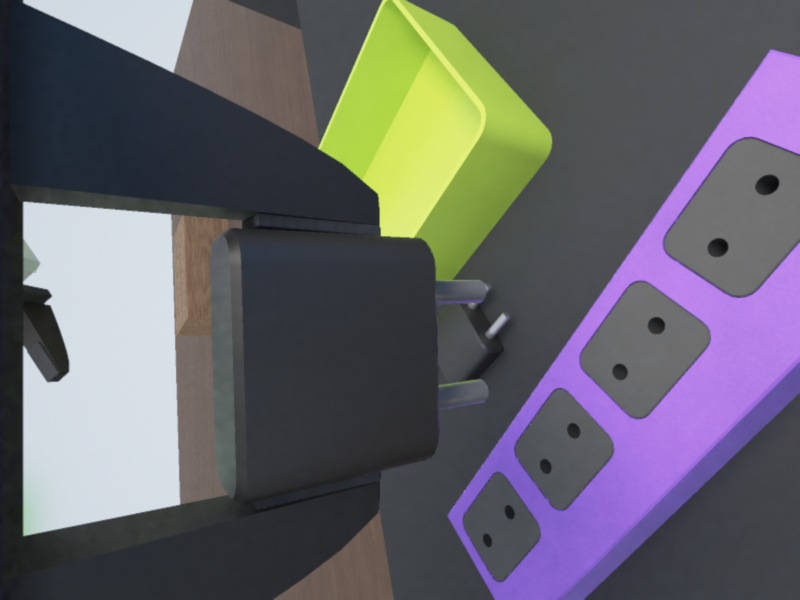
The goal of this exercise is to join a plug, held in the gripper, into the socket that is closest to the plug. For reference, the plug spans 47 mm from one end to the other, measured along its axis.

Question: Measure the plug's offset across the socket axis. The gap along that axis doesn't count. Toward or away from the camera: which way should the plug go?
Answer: Away from the camera

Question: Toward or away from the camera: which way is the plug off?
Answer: Toward the camera

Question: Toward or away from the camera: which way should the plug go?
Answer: Away from the camera

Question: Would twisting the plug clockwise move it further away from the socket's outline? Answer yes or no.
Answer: No

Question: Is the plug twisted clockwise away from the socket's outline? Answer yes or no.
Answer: No

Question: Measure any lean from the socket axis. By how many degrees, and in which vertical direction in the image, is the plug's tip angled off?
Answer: 4.1° up

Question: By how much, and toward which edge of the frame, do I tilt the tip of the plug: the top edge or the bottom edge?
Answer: 4.1° toward the bottom edge

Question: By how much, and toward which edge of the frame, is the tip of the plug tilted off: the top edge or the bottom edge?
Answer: 4.1° toward the top edge

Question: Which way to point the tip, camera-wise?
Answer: Away from the camera.

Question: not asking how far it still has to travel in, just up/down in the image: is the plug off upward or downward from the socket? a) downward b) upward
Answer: b

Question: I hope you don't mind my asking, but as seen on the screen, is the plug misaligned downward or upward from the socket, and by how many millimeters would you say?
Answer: Upward, 2 mm

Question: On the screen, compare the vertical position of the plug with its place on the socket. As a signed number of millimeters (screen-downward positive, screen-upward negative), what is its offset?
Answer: -2 mm
